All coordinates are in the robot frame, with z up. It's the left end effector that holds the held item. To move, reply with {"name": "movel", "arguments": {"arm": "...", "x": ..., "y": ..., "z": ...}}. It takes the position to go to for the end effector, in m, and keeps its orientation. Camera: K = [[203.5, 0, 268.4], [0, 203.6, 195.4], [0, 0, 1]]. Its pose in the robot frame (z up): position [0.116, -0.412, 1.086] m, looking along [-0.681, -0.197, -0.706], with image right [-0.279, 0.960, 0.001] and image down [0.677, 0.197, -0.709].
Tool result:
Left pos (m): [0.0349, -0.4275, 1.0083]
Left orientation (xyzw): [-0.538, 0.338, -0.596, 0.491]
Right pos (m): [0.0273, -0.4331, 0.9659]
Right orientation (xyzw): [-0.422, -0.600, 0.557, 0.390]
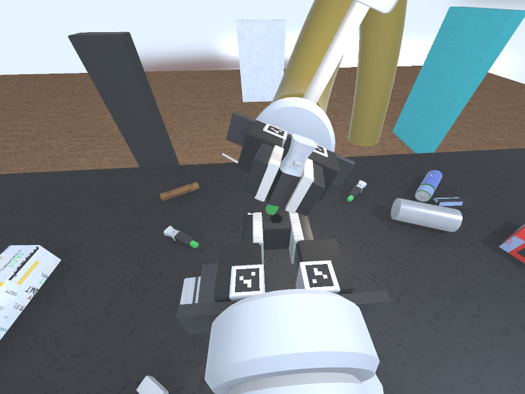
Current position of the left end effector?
[0.0349, -0.4275, 1.0083]

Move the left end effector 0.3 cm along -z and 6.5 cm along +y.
{"name": "movel", "arguments": {"arm": "left", "x": 0.0349, "y": -0.3625, "z": 1.0053}}
